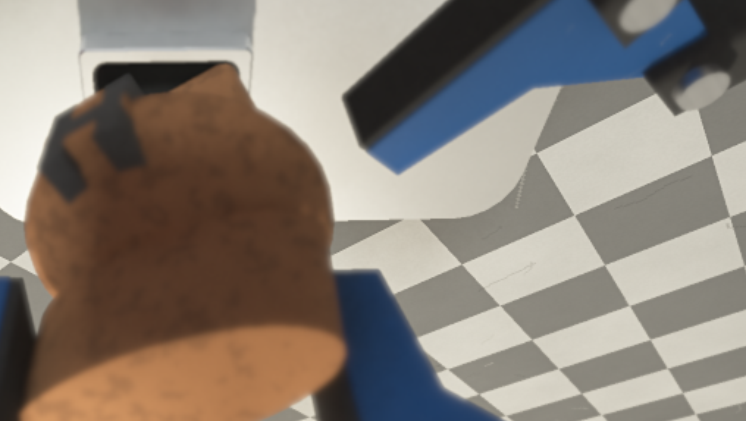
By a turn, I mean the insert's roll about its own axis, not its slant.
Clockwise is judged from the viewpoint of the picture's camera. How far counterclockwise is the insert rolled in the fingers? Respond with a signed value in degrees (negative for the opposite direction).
31

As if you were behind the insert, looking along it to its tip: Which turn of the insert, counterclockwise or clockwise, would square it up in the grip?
clockwise

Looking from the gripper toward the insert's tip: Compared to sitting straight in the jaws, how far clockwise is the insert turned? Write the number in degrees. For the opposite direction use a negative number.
-31

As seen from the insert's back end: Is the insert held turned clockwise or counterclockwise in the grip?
counterclockwise
